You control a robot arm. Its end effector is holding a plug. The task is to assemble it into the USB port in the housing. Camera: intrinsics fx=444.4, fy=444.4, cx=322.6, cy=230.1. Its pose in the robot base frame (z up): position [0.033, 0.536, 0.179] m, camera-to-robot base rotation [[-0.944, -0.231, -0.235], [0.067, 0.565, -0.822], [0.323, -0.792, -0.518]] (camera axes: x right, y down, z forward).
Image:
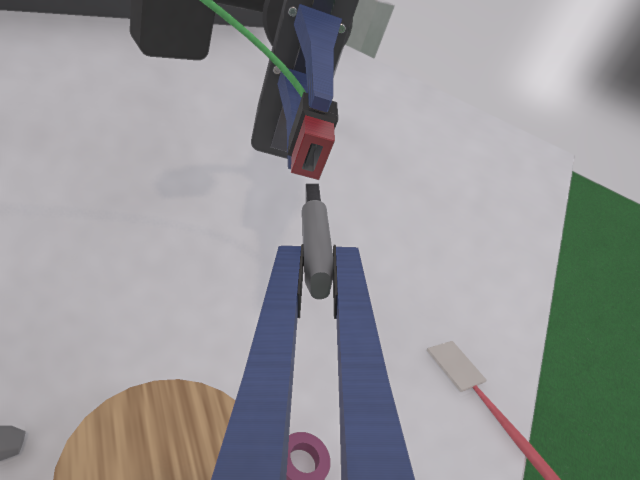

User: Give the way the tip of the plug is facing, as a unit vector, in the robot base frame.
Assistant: [0.02, -1.00, 0.06]
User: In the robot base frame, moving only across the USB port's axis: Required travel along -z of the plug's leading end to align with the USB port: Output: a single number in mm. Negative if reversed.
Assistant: 0
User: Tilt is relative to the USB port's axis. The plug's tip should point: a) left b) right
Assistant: b
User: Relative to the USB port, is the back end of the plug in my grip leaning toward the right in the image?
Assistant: Yes
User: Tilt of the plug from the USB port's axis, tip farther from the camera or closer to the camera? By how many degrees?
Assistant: Farther, 4.9°
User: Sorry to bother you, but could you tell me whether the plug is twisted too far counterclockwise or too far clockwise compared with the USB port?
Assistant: Counterclockwise
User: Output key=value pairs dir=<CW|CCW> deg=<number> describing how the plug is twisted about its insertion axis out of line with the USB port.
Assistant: dir=CCW deg=17.2
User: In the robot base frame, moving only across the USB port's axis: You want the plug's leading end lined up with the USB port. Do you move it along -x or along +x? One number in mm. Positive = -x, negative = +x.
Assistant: 0
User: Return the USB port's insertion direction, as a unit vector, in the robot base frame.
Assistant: [0.00, -0.99, 0.15]
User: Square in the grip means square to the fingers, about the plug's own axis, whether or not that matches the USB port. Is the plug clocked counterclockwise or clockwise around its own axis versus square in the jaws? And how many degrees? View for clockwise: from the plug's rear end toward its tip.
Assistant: Counterclockwise, 0.1°
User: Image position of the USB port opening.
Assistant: x=312, y=157
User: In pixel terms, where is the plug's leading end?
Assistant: x=312, y=198
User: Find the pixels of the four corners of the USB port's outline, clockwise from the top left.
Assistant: x=311, y=142, x=323, y=146, x=313, y=172, x=301, y=168
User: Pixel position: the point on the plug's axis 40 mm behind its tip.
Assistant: x=319, y=279
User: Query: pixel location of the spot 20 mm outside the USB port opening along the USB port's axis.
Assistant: x=312, y=189
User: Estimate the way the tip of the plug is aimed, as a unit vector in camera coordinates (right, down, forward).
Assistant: [-0.07, -0.61, 0.79]
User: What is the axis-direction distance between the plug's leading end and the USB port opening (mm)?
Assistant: 25 mm
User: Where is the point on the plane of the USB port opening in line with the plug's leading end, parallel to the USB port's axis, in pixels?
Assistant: x=312, y=157
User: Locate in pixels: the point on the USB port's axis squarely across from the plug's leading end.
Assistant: x=312, y=198
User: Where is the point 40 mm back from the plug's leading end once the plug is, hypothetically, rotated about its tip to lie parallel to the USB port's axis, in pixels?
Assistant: x=311, y=288
